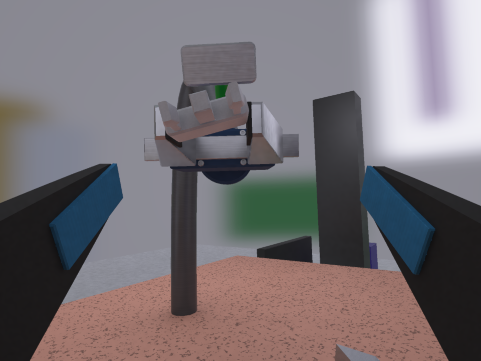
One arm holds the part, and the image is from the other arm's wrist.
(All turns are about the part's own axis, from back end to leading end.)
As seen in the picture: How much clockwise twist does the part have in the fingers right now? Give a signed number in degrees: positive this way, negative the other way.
-14
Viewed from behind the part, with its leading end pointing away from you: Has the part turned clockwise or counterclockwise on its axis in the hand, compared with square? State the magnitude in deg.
14° clockwise
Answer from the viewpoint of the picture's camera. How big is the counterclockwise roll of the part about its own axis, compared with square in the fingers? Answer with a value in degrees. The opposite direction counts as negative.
14
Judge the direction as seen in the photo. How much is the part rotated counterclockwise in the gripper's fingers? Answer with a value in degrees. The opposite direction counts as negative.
14
